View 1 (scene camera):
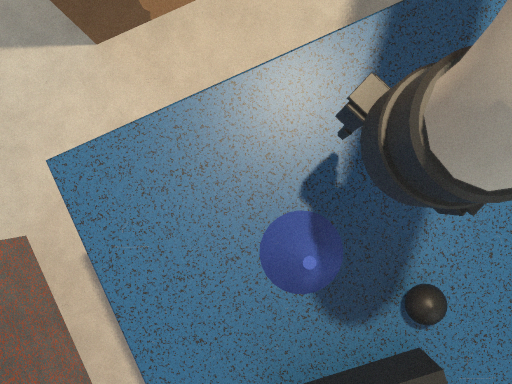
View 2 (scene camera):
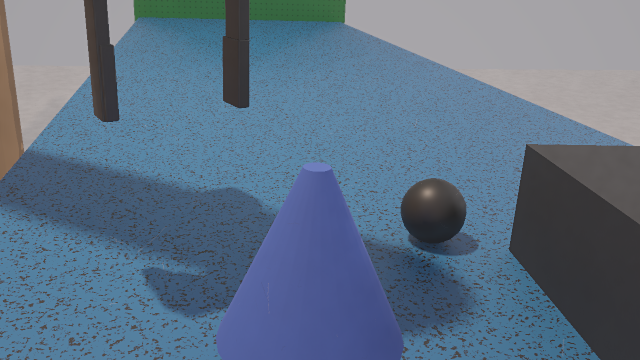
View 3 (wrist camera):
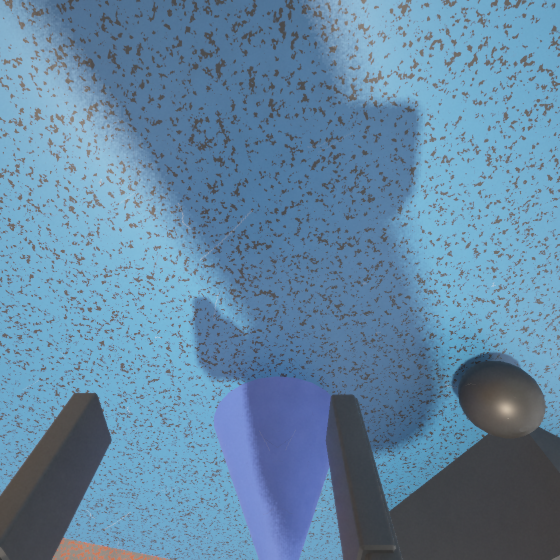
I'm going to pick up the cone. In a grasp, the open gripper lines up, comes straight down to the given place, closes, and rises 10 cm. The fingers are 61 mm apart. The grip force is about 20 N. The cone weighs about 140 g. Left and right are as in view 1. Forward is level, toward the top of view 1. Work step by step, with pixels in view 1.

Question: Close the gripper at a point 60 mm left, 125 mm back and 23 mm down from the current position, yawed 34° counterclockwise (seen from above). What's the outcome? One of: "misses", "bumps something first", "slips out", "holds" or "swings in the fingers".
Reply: Open fingertips: [266, 300] and [336, 311]
Their height above the table: 56 mm
Way in: clear.
Between the pads: nothing. They close 17 mm to the side of it.
Answer: misses
